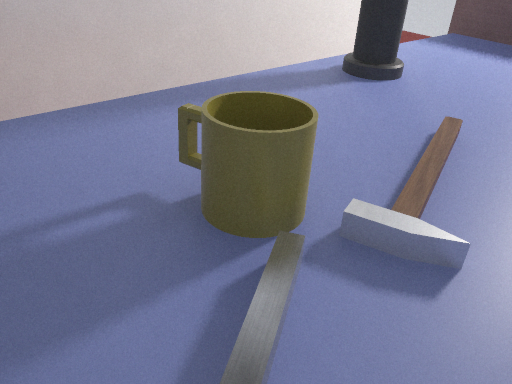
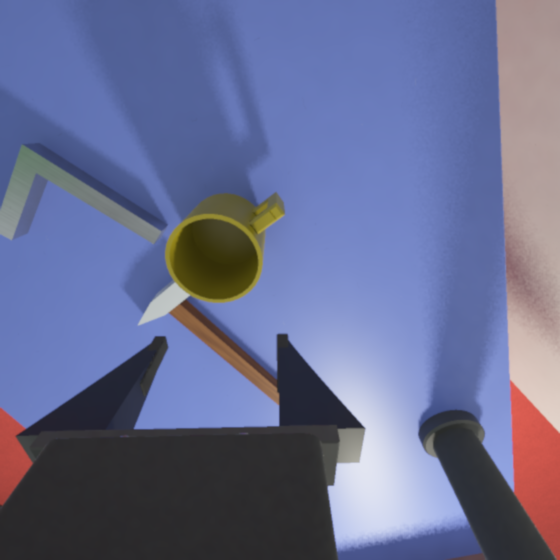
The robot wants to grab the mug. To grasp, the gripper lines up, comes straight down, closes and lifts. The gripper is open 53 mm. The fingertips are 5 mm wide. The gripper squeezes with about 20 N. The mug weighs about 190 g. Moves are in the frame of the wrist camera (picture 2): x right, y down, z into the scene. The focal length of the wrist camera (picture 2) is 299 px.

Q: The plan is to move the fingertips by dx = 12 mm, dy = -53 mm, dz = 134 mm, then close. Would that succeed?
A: Yes

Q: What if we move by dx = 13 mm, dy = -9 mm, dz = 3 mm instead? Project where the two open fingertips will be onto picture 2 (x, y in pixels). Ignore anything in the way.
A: [195, 321] and [302, 319]

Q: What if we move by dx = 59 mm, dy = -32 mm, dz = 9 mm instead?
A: [288, 275] and [391, 273]

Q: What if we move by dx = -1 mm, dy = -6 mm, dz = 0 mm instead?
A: [165, 330] and [274, 327]

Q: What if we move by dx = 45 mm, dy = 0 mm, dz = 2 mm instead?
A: [260, 341] and [368, 338]

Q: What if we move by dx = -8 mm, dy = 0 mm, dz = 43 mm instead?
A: [181, 327] and [265, 326]

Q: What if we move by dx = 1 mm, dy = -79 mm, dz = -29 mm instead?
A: [141, 154] and [277, 152]

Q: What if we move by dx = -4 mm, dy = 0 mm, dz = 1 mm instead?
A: [160, 341] and [268, 339]
